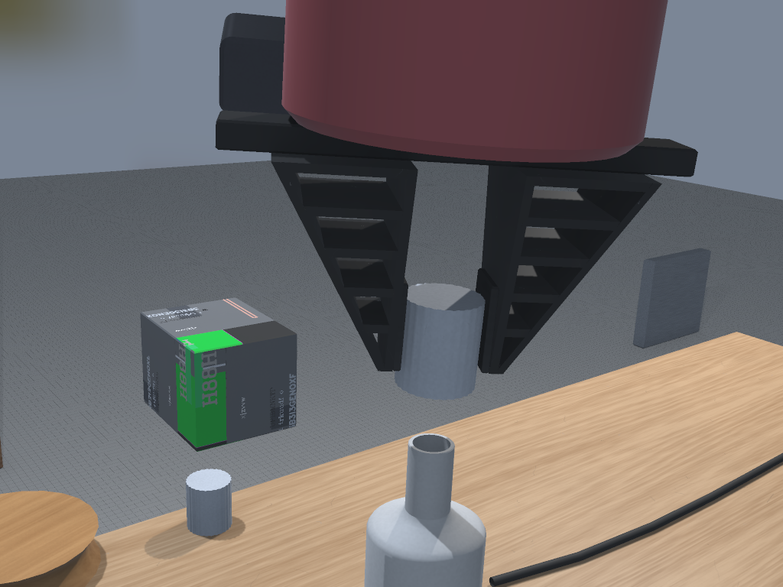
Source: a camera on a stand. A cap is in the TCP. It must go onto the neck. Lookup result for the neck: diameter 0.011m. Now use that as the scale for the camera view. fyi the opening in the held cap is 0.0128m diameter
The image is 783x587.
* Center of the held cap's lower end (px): (434, 382)
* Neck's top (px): (431, 443)
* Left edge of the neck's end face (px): (408, 441)
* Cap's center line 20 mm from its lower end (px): (443, 301)
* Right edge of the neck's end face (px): (454, 444)
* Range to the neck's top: 21.2 cm
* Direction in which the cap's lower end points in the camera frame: [-0.08, 0.94, 0.32]
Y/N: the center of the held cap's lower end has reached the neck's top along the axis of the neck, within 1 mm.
No
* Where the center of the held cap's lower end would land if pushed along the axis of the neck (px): (431, 441)
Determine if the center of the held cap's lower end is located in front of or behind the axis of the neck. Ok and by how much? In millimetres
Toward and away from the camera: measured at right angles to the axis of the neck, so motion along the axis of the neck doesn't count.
Behind, 1.0 mm
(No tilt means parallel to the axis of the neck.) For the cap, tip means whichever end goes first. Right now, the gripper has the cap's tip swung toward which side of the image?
Left
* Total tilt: 3 deg
